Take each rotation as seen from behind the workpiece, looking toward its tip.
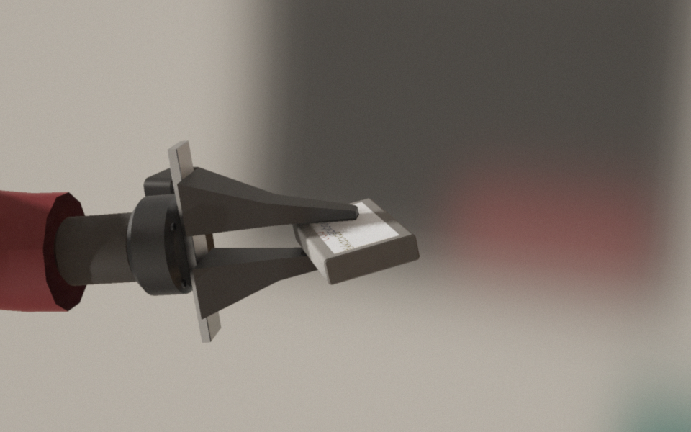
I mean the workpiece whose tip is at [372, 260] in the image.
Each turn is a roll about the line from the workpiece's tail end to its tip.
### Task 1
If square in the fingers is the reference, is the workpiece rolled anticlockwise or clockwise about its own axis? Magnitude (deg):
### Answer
4.8 degrees clockwise
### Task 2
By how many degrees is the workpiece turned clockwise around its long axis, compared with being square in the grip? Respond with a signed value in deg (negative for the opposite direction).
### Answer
4.8
